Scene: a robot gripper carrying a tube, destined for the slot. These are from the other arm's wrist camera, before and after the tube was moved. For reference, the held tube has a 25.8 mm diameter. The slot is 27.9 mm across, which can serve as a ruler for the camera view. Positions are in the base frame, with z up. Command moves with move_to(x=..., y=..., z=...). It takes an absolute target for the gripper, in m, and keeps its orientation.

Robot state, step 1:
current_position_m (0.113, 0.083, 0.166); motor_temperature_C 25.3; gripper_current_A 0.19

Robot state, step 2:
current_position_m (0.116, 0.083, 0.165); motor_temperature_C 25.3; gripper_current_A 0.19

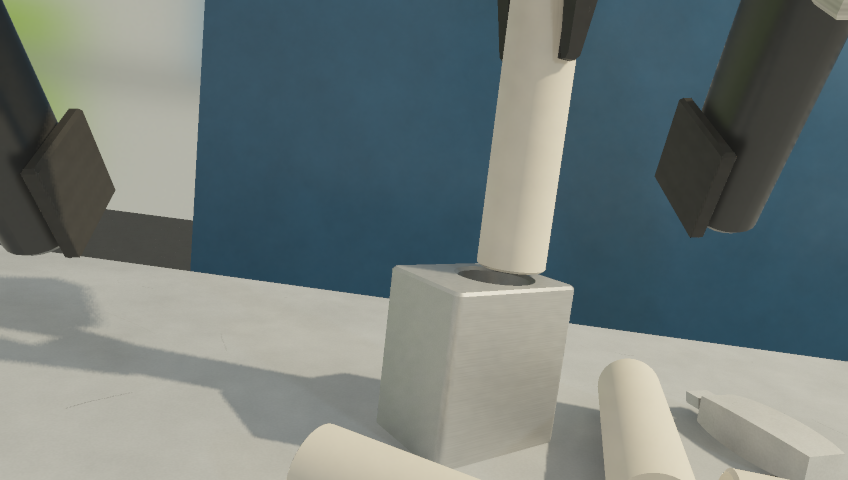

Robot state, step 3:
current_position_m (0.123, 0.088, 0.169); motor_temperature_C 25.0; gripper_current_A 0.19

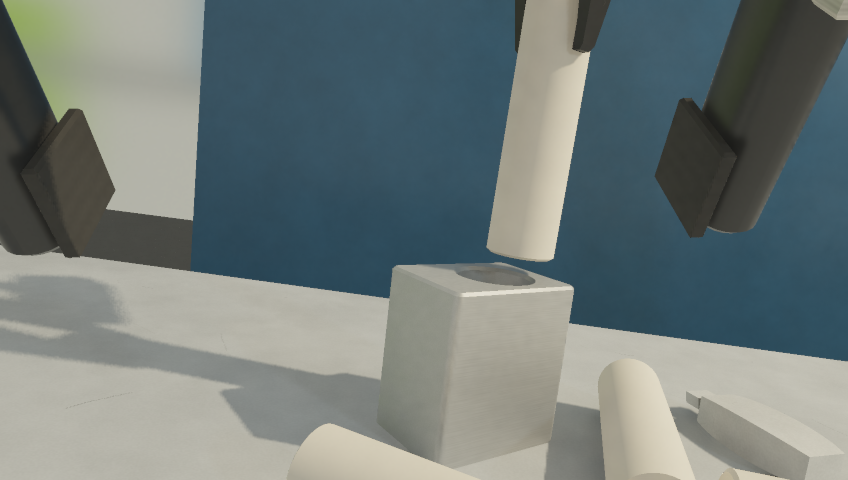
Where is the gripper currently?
(0.123, 0.088, 0.169)

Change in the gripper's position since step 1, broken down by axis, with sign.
(0.010, 0.005, 0.003)
